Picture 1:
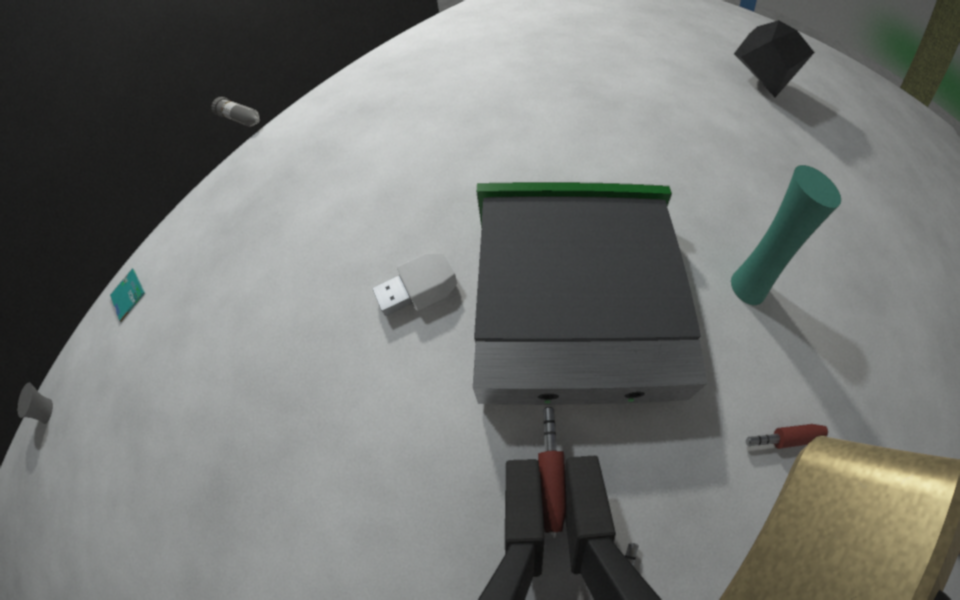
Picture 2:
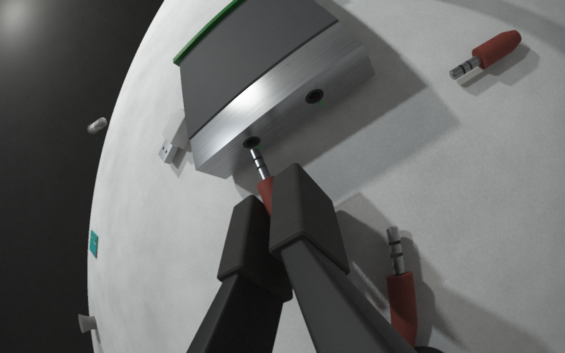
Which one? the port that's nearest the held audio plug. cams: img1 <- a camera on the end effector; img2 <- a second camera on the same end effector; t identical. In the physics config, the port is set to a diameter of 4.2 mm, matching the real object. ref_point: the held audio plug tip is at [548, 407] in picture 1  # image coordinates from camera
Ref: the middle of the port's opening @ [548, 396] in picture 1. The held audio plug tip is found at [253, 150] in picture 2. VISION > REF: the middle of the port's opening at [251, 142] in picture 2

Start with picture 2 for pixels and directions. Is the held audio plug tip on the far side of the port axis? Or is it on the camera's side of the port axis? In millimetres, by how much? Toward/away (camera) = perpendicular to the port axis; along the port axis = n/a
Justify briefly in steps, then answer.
Picture 2: tip at [253, 150], port at [251, 142]
Picture 1: tip at [548, 407], port at [548, 396]
Let g be the gap along the axis, d the offset away from picture 2's camera, and s the offset to the right in picture 2
s ≈ -0.2 mm
In picture 2 it looks 2.8 mm out along the axis: 0.81 g + 0.59 d = 2.8
In picture 1 it looks 0.0 mm across the axis (right is positive): -0.53 d + 0.85 s = 0.0
Solving: g = 3.7 mm, d = -0.3 mm
Answer: Camera's side, 0.3 mm
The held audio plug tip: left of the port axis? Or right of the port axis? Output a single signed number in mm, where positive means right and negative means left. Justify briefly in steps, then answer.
Tip at [253, 150], port at [251, 142]
Gap along the axis ≈ 3.8 mm
Pushed straight in, it lands at [250, 142]
Its miss has a component of 0.6 px left
Scale that way ≈ 2.79 px/mm
Offset = 0.6 / 2.79 = 0.2 mm
Answer: -0.2
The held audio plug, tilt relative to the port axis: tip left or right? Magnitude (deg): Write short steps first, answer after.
Tip at [253, 150]
10 mm back along its center line: [263, 173]
If it were straight, that would be at [262, 173]
The difference has a component of 1.5 px right
At about 3.04 px/mm, that's 1.5 / 3.04 = 0.5 mm
Its tail end leans asin(0.5 / 10) = 3° that way, so its tip points left
Answer: Left, 3 deg
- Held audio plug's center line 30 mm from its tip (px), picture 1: [553, 506]
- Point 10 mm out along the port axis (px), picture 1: [548, 428]
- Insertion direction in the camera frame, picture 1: [0.05, -0.86, 0.51]
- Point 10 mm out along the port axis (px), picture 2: [259, 165]
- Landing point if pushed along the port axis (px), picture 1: [548, 396]
